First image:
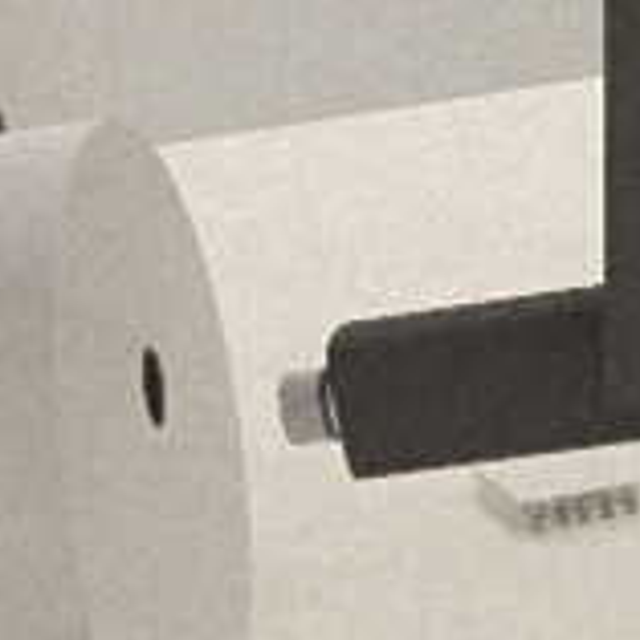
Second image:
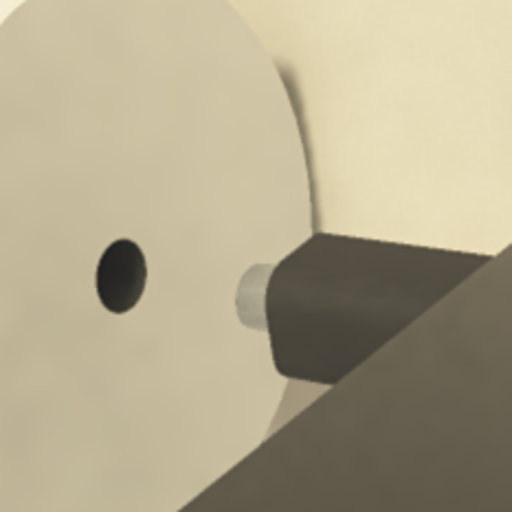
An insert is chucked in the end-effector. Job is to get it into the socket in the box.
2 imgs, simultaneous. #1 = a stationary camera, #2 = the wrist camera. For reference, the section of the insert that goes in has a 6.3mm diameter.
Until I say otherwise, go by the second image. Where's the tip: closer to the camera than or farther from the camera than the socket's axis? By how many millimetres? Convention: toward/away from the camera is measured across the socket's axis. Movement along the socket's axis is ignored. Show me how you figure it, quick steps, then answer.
The second image: tip at (254,295), socket at (122,276)
The first image: tip at (288,409), socket at (154,387)
Let g be the gap along the axis, d the offset away from the second image's camera, and s the offset downward in the second image
s ≈ 0.5 mm
In the second image it looks 11.4 mm out along the axis: 0.79 g + 0.62 d = 11.4
In the first image it looks 3.3 mm across the axis (down is positive): 0.95 d - 0.31 s = 3.3
Solving: g = 11.6 mm, d = 3.6 mm
Answer: farther, 3.6 mm
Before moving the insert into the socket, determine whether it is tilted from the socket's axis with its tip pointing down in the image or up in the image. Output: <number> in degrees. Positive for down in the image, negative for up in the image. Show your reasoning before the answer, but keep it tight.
Tip at (254,295)
10 mm back along its center line: (350,310)
If it were straight, that would be at (351,306)
The difference has a component of 4.8 px down in the image
At about 11.01 px/mm, that's 4.8 / 11.01 = 0.4 mm
Its rear end leans asin(0.4 / 10) = 2° that way, so its tip points up in the image
Answer: -2
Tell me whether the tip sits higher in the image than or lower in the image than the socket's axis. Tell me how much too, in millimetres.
lower, 0.5 mm
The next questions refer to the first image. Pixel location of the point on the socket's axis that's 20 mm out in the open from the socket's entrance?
(384,358)
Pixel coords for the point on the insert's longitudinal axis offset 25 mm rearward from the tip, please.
(582,367)
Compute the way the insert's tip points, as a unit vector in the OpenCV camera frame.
[-0.96, 0.15, 0.25]
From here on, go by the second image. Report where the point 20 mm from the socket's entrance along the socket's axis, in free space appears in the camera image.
(316,296)
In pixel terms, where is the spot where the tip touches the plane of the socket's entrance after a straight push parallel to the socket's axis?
(146,284)
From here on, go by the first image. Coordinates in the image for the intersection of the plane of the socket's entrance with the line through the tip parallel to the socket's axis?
(153,426)
